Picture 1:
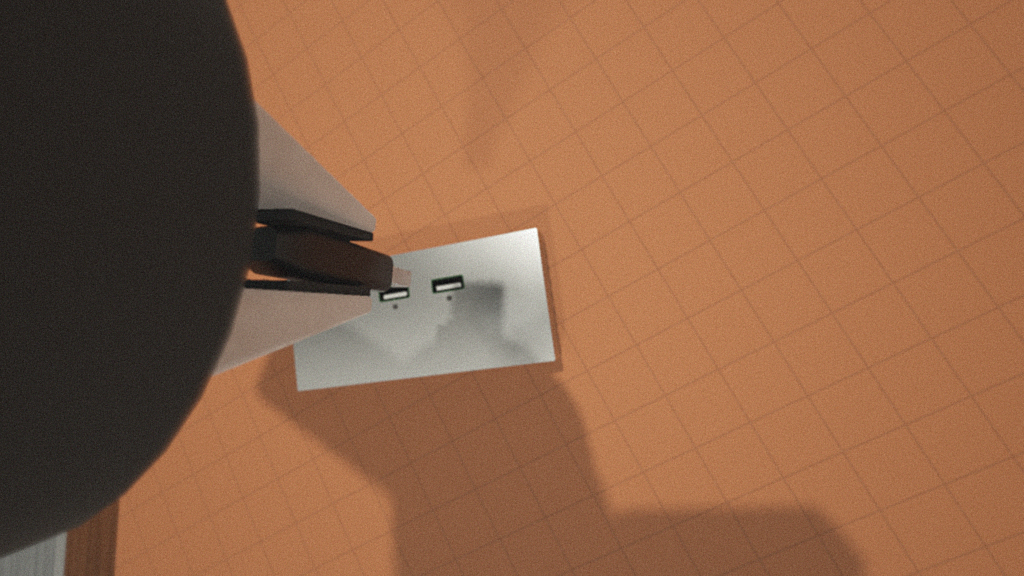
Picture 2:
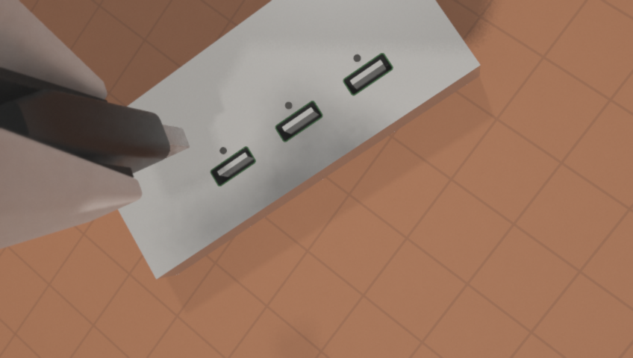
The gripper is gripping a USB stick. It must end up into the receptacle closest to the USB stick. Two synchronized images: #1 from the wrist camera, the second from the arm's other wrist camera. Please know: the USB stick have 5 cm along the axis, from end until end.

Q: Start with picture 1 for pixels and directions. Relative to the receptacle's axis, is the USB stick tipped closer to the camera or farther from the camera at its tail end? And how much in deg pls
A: Farther, 1°

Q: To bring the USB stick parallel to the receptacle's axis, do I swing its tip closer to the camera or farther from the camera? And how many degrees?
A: Farther, 1°

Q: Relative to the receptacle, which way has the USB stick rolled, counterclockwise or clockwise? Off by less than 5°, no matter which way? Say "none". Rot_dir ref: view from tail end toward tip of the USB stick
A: Clockwise

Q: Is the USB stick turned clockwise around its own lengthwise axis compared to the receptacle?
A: Yes

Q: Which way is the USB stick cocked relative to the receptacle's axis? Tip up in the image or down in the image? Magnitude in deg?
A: Down, 3°

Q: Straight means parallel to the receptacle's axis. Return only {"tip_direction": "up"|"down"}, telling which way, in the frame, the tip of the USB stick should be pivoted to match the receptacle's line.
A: {"tip_direction": "up"}

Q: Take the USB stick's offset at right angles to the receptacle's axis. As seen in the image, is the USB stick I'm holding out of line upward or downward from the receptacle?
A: downward

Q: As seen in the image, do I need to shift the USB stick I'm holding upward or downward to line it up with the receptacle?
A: upward

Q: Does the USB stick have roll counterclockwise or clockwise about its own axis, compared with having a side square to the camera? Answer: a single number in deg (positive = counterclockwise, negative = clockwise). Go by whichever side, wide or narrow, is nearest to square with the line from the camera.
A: 12
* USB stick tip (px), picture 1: [392, 278]
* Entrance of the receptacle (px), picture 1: [447, 284]
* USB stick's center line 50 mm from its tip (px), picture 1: [257, 244]
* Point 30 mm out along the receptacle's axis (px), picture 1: [411, 278]
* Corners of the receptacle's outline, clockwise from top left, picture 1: [431, 280], [462, 275], [464, 288], [433, 293]
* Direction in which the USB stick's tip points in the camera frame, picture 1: [0.25, 0.11, 0.96]
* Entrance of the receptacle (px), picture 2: [232, 166]
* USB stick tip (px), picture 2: [162, 148]
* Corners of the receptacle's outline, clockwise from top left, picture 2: [210, 171], [246, 146], [255, 161], [219, 186]
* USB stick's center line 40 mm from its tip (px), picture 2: [44, 136]
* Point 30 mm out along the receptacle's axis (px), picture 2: [185, 157]
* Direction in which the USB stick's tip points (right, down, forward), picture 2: [0.21, -0.01, 0.98]
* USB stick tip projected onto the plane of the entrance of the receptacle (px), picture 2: [232, 163]
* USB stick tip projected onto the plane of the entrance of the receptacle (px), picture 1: [446, 286]
